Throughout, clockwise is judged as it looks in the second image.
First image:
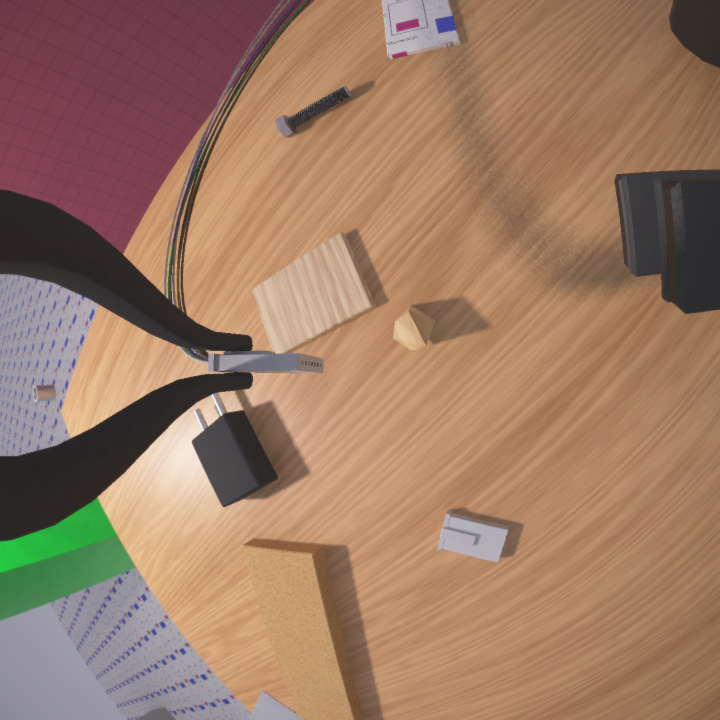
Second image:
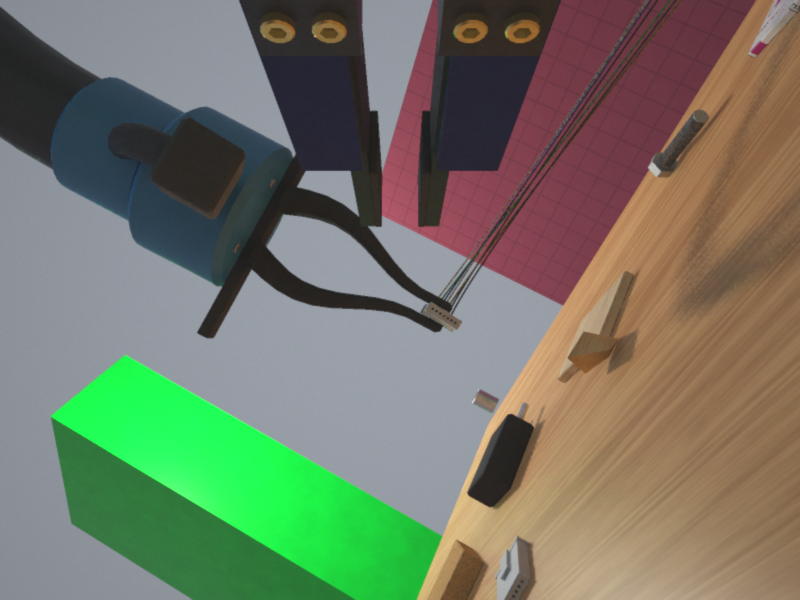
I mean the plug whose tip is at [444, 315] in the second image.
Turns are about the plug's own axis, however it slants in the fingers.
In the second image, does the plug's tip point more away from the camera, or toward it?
toward
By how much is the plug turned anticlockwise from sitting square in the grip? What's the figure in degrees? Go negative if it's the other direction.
-4.0
